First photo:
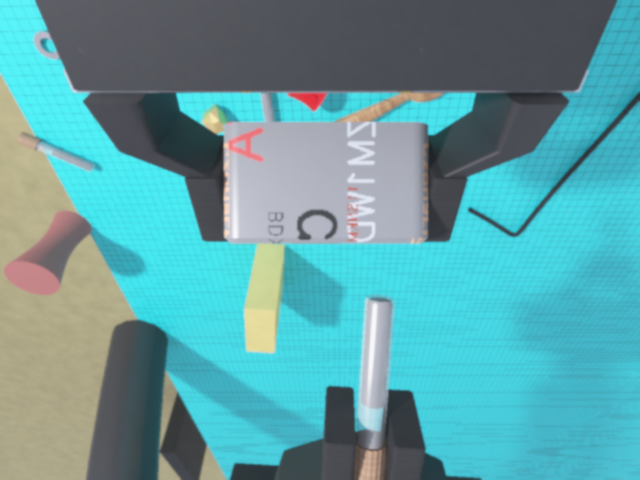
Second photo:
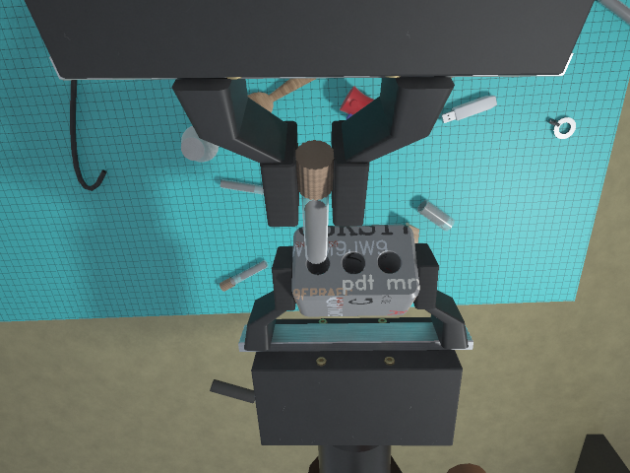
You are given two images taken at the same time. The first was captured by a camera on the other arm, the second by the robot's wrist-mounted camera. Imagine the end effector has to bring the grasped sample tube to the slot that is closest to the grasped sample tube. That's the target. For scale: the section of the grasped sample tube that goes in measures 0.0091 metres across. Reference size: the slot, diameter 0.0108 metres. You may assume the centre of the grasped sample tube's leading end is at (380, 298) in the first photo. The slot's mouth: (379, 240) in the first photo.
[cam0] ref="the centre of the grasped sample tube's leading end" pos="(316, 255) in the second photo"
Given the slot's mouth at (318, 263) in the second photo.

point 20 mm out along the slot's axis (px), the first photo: (379, 304)
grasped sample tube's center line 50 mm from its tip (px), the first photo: (369, 447)
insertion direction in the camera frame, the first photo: [0.00, -1.00, -0.03]
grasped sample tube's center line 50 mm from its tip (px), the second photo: (315, 180)
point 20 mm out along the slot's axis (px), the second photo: (315, 246)
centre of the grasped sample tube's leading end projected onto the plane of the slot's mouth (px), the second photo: (318, 269)
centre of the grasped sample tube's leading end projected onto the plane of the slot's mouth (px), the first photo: (380, 241)
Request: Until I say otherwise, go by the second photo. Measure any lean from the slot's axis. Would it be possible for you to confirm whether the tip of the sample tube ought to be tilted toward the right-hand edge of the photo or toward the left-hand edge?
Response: It ought to be tilted toward the right-hand edge.
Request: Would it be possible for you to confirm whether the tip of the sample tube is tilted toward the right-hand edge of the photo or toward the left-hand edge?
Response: It is tilted toward the left-hand edge.
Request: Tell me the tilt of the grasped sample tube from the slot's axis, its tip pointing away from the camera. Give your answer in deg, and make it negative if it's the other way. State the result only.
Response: -5
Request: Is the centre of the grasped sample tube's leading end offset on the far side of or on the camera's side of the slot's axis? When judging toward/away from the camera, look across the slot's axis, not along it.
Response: camera's side
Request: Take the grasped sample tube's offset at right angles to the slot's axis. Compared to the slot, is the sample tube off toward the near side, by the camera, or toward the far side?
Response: Toward the near side, 3 mm.
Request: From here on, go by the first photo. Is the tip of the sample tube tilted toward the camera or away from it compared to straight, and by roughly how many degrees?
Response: Toward the camera, 5°
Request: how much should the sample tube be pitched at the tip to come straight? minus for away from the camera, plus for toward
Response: -5°
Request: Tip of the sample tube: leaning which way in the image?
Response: Right
